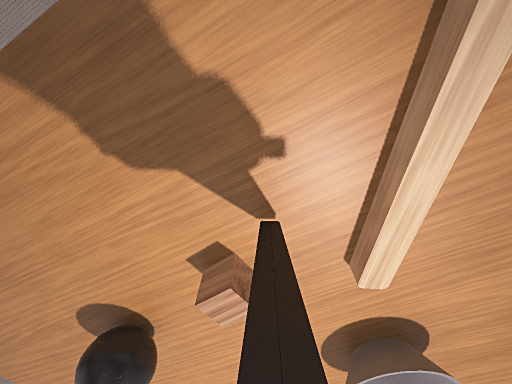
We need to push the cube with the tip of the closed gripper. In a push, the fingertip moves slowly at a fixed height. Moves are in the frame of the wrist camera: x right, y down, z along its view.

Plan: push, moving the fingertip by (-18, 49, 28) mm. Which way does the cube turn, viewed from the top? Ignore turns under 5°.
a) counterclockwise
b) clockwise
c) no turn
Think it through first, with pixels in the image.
The push goes from (269, 223) to (246, 276).
In the image, it goes mostly down.
The center of mass is at (229, 290). Projected to the push's height, it's at (231, 277).
The push's line passes right of the center of mass.
Pushing down, right of the center of mass, turns it clockwise.
Answer: b
